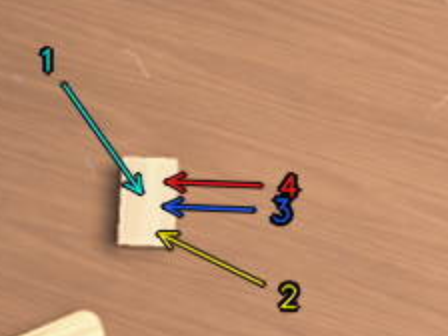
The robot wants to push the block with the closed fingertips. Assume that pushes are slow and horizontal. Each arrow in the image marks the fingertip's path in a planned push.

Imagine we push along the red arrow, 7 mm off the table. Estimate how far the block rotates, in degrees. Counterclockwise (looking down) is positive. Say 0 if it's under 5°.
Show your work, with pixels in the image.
The push goes from (260, 185) to (167, 181).
In the image, it goes mostly left.
The center of mass is at (149, 204).
The push's line passes above the center of mass.
Pushing left, above the center of mass, turns it counterclockwise.
Answer: 34
